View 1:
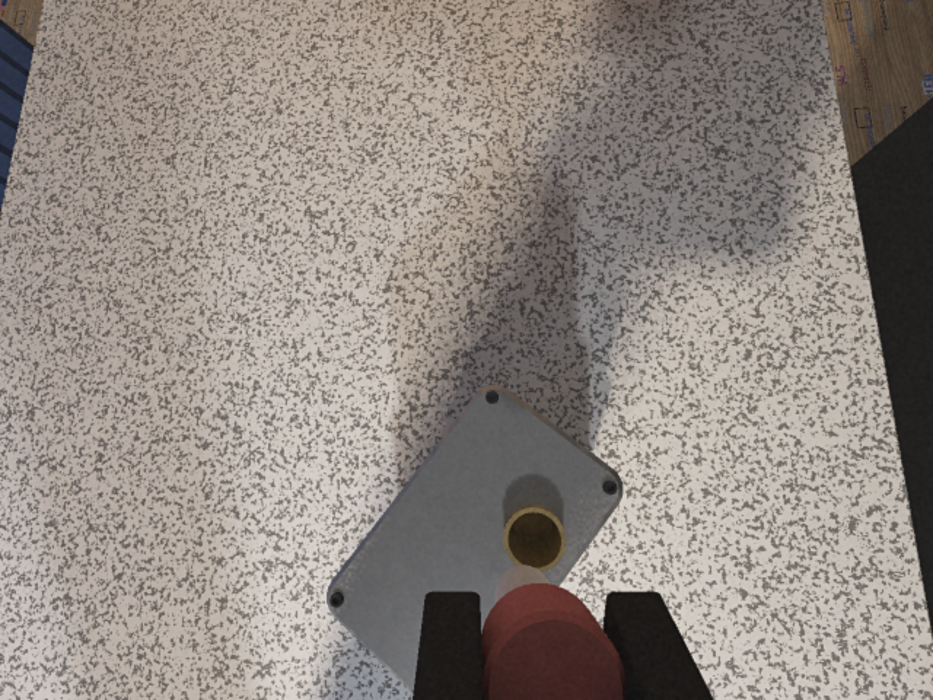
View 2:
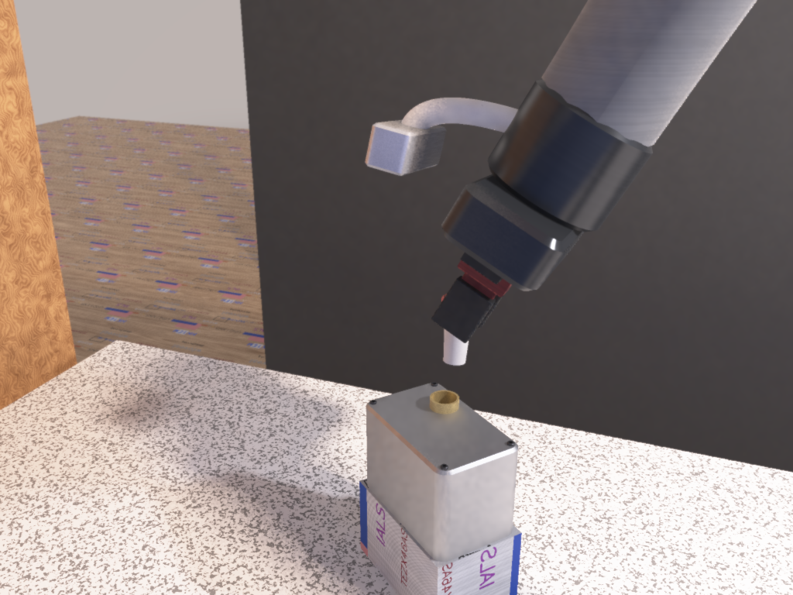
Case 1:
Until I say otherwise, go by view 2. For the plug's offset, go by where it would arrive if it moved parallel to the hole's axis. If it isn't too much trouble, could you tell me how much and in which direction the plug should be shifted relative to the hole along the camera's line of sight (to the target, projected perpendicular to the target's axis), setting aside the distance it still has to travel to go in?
5 mm away from the camera

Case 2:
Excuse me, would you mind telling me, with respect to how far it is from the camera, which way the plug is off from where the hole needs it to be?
Too near the camera

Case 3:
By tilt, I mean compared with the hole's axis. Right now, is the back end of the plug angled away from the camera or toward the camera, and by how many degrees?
Away from the camera, 6 degrees

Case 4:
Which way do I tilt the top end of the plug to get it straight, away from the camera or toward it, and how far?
Toward the camera, 6 degrees

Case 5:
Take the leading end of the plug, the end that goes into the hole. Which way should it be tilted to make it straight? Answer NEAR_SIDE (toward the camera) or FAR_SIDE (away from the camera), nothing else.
FAR_SIDE

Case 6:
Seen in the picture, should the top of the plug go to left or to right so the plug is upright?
left

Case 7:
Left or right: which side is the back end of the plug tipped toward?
Right

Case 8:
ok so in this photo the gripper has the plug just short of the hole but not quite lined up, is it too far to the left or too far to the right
too far to the right
